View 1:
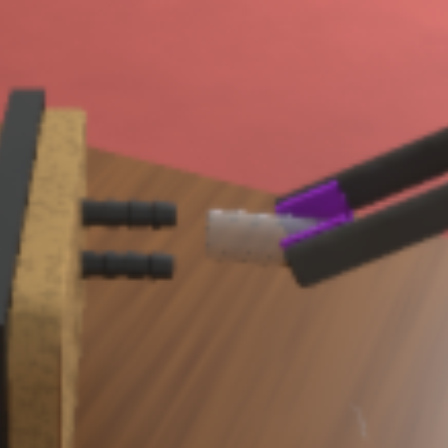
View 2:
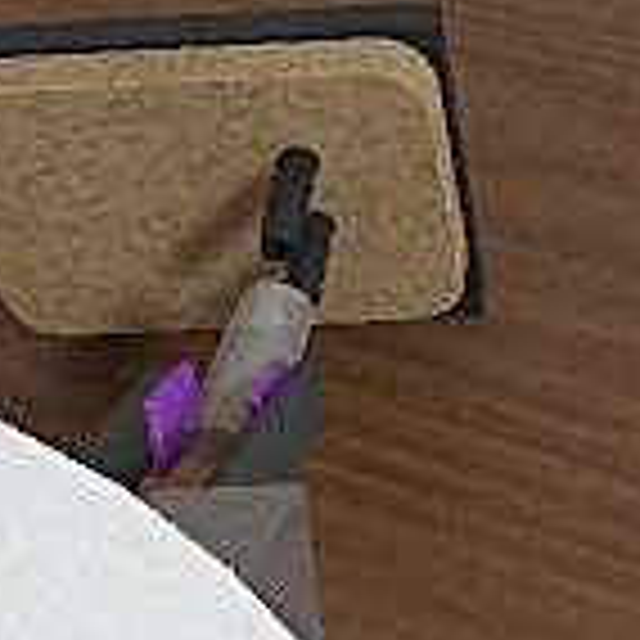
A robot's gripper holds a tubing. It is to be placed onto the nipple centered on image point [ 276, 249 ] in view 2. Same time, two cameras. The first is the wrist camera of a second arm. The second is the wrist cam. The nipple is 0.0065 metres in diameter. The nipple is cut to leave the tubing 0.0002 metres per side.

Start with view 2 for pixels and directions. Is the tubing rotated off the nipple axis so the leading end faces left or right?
Right
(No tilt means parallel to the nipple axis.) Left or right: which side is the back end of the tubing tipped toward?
Left
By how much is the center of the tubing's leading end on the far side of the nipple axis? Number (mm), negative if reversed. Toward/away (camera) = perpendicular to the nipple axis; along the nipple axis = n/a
4
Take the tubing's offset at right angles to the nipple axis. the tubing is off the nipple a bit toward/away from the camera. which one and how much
away, 4 mm
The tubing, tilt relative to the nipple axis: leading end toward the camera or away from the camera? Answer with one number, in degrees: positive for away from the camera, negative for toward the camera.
-2
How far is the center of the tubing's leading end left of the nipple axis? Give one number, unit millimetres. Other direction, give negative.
-2
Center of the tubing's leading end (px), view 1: (206, 234)
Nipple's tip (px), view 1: (175, 215)
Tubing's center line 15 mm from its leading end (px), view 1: (275, 240)
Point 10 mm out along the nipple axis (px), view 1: (222, 216)
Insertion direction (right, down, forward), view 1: [-1.00, -0.03, -0.02]
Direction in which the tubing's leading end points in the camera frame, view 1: [-0.99, -0.08, 0.09]
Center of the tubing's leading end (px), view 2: (279, 306)
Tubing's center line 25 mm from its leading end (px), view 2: (224, 440)
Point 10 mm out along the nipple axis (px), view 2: (264, 296)
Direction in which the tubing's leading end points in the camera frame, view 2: [0.10, -0.68, 0.73]
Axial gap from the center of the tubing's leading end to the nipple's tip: 7 mm
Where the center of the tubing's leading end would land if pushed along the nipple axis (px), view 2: (286, 273)
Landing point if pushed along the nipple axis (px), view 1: (174, 233)
